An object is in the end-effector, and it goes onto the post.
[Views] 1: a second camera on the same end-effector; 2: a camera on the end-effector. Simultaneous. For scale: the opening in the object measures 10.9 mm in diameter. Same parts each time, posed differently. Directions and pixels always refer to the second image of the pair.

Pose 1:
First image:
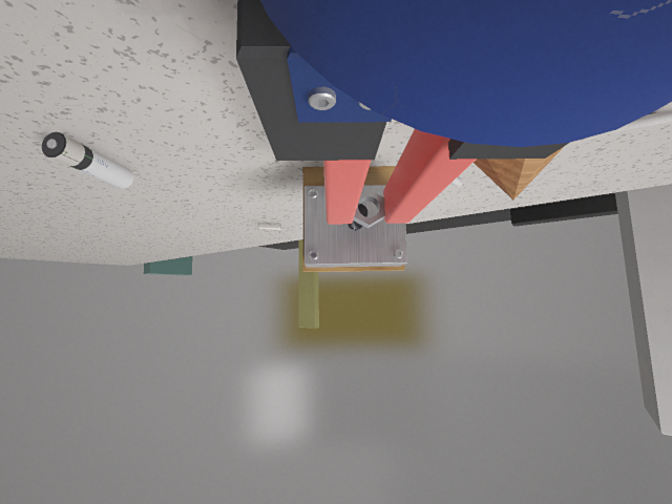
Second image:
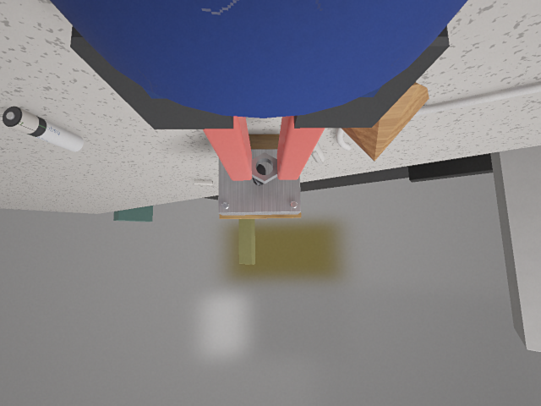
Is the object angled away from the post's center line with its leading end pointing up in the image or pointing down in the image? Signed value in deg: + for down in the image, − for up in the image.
-0.5
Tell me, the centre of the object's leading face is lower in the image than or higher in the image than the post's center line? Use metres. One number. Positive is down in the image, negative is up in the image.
0.0000
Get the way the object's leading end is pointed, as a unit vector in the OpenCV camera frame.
[-0.01, 0.12, 0.99]

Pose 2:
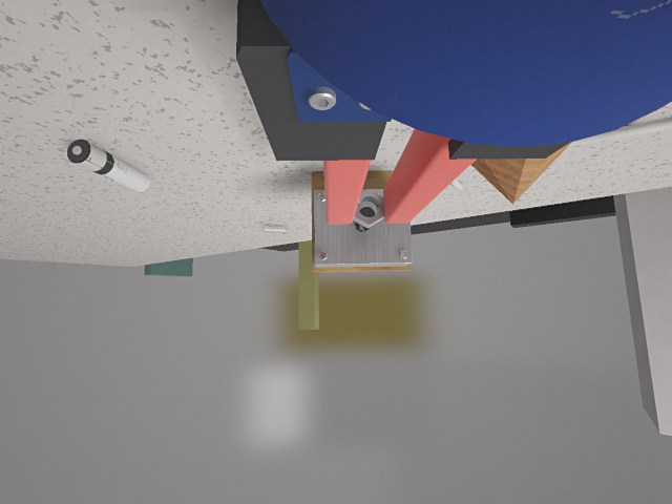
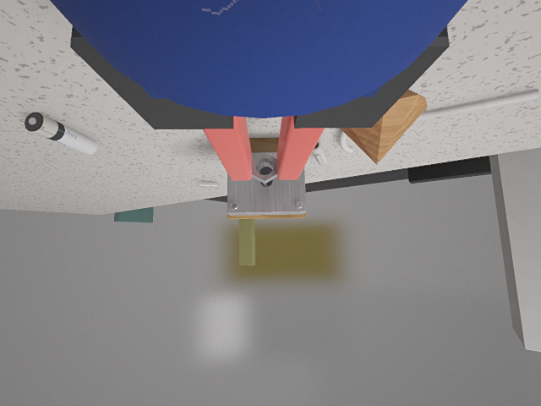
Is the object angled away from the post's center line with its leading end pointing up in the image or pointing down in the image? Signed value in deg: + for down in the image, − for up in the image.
0.0
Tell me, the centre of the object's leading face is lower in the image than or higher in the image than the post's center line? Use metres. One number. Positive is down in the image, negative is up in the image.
+0.0010
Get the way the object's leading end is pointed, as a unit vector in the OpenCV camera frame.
[-0.02, 0.14, 0.99]

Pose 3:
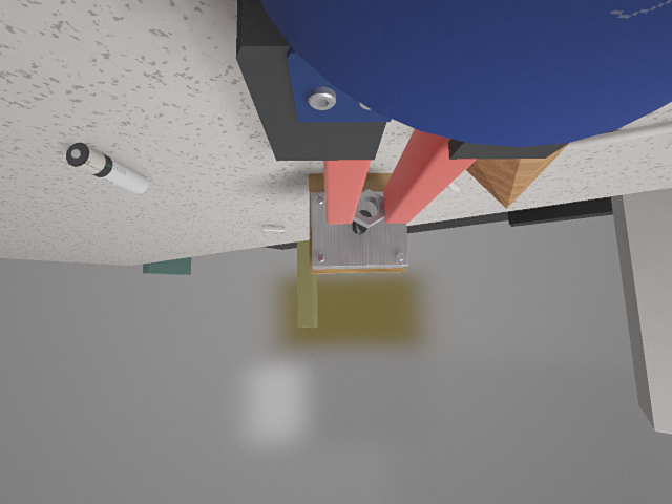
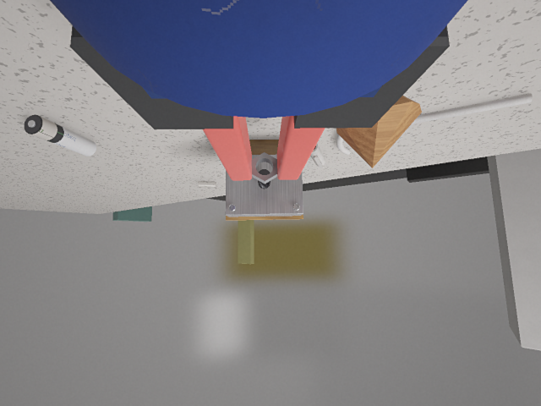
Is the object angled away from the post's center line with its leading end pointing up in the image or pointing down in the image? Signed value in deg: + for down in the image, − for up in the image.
-0.4
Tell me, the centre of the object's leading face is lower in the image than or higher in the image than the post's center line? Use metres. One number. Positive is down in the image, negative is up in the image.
-0.0003
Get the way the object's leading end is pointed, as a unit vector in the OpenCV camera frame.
[-0.03, 0.13, 0.99]

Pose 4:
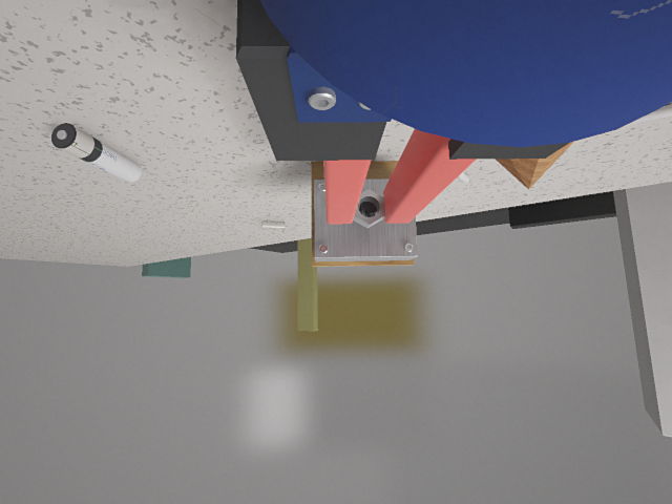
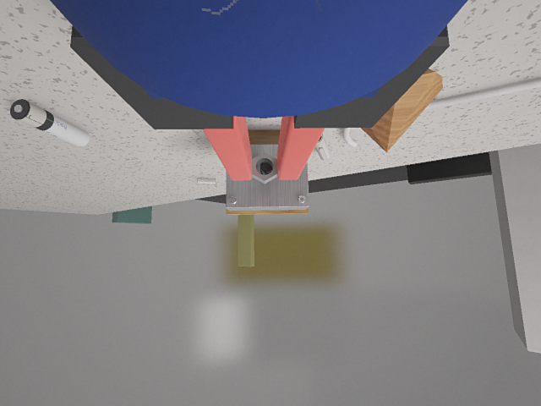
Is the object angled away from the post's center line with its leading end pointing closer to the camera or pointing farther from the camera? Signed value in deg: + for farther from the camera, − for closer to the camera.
-0.5
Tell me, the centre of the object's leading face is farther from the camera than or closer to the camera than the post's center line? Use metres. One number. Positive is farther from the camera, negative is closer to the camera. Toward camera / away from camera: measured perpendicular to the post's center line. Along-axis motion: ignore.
-0.0042
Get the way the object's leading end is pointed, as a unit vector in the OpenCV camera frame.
[-0.03, 0.15, 0.99]

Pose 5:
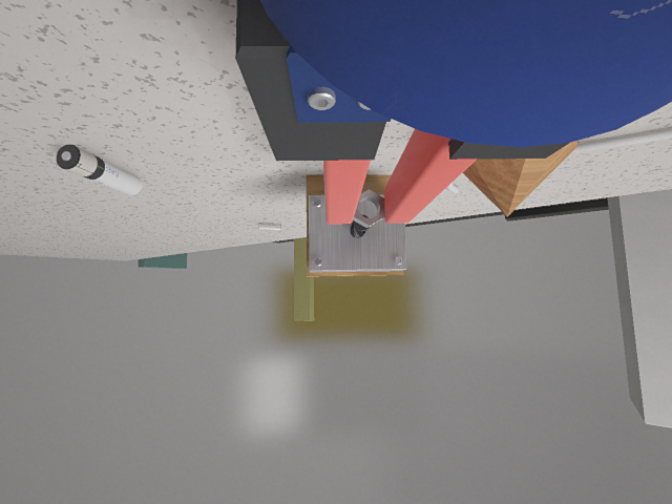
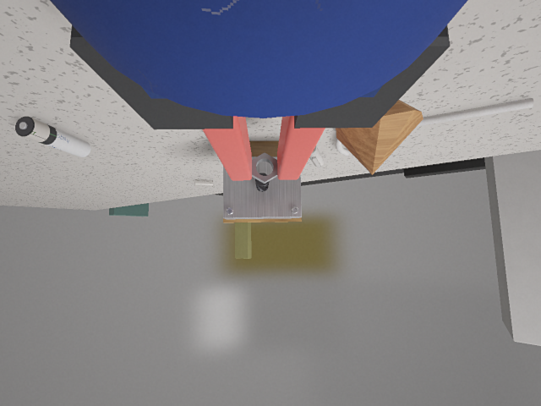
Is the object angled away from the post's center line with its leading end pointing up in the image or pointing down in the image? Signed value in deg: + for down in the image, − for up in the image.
-3.3
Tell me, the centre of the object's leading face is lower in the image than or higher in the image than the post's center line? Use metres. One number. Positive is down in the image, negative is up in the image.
-0.0042
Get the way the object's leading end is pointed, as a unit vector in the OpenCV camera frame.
[-0.07, 0.05, 1.00]

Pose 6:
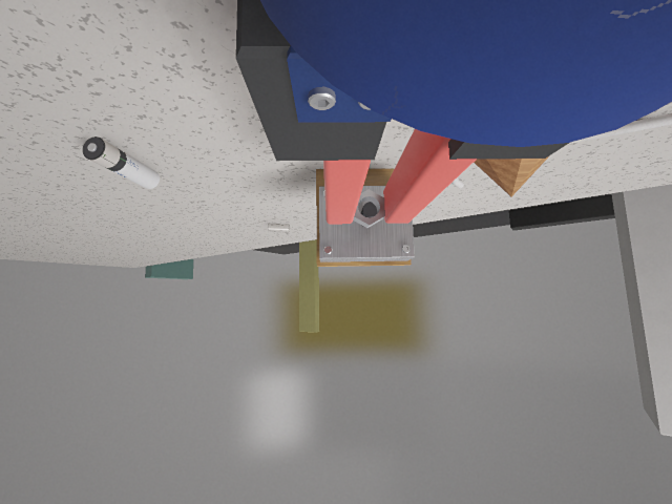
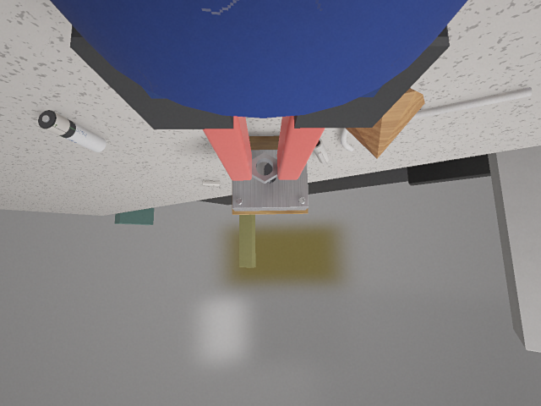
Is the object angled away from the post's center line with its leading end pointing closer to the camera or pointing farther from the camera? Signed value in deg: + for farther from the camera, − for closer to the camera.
+2.5
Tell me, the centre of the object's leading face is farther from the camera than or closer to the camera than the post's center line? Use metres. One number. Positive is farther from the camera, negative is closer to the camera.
-0.0060
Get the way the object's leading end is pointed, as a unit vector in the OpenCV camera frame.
[-0.04, 0.10, 0.99]
